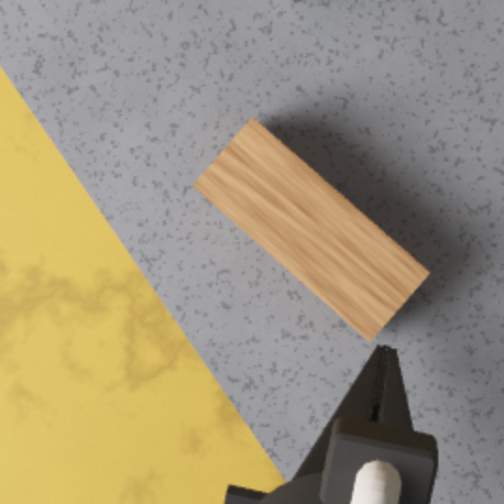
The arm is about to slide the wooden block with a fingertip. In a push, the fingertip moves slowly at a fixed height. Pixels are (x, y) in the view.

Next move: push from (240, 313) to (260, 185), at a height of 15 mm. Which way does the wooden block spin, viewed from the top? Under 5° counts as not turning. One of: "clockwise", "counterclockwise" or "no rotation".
clockwise
